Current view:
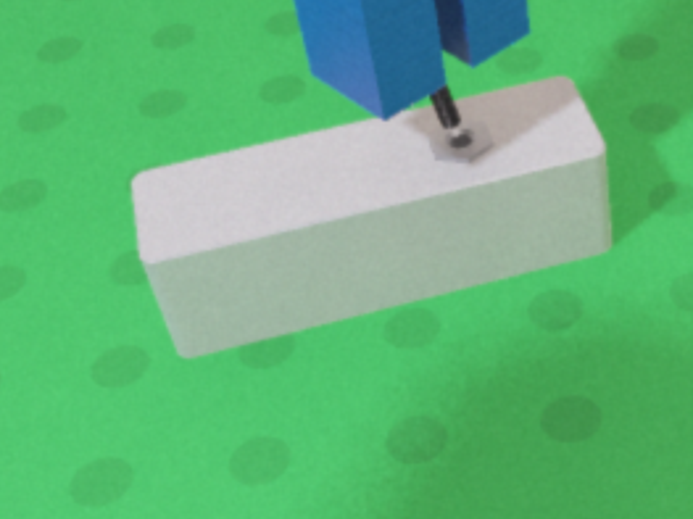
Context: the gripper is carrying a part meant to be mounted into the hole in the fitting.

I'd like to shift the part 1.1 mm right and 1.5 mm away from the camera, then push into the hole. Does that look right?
No. That move goes the wrong way. Tilt the part's top 9.3° right and 7.3° away from the camera, pivoting on its tip. Shift the part 1.1 mm right and 1.5 mm toward the camera. Then push it straight in.
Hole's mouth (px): (460, 138)
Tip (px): (451, 122)
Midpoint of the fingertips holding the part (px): (423, 59)
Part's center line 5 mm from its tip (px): (443, 103)
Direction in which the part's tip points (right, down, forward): [0.19, 0.59, 0.79]
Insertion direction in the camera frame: [0.05, 0.71, 0.70]
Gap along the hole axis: 2.9 mm
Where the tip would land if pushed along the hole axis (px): (453, 134)
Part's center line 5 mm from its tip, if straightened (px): (447, 100)
